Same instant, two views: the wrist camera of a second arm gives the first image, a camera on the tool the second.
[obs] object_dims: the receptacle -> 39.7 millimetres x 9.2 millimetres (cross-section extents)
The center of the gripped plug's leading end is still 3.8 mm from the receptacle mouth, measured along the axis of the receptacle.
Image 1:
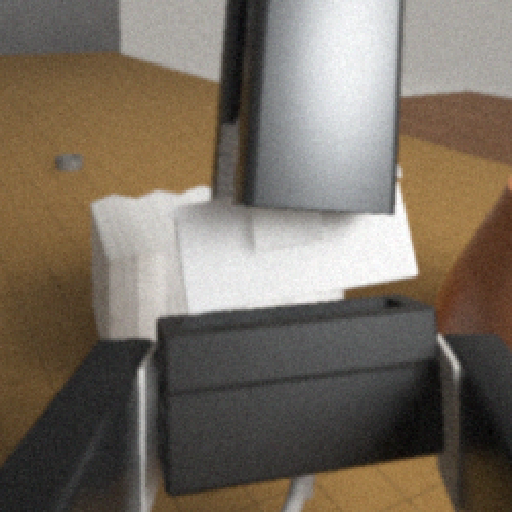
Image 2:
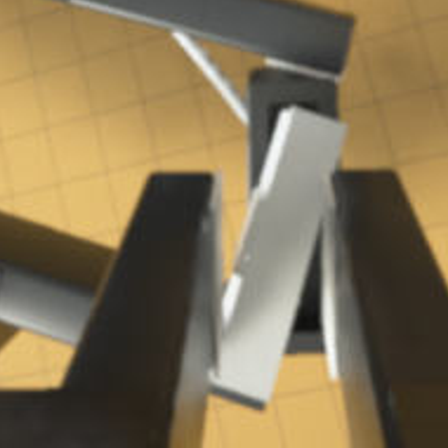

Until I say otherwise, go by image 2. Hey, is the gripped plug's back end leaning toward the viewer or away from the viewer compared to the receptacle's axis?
Toward

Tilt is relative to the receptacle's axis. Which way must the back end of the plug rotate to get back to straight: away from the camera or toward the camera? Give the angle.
Away from the camera, 6°

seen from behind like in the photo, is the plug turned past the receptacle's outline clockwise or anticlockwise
clockwise

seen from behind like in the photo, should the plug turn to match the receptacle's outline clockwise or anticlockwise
anticlockwise

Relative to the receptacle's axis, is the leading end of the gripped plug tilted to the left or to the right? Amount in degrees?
Left, 4°

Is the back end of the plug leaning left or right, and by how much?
Right, 4°

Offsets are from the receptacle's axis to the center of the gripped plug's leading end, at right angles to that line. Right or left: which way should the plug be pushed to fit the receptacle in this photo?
It should be pushed to the right.

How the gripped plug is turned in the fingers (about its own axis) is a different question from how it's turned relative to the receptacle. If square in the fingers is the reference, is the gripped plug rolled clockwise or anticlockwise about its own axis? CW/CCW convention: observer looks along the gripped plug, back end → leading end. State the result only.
Clockwise

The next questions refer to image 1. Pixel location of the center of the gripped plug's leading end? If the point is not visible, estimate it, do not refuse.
(302, 292)

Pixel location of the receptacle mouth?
(294, 312)

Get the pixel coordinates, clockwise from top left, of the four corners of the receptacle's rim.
(178, 318), (389, 297), (409, 305), (183, 328)

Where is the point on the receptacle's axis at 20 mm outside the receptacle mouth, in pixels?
(288, 197)

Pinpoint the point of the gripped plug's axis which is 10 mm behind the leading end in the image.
(292, 234)

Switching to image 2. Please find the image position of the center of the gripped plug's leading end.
(272, 226)

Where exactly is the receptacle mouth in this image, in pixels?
(294, 215)

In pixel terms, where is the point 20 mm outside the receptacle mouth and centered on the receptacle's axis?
(298, 253)

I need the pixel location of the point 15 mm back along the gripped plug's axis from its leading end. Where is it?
(279, 244)

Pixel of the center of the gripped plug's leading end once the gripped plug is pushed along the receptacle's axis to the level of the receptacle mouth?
(272, 219)

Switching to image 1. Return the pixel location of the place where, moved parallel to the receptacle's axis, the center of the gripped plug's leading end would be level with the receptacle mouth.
(303, 315)

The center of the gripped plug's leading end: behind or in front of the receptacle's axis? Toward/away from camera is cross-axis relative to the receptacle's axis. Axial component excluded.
In front

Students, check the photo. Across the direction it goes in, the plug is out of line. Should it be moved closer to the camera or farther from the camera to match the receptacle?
Farther
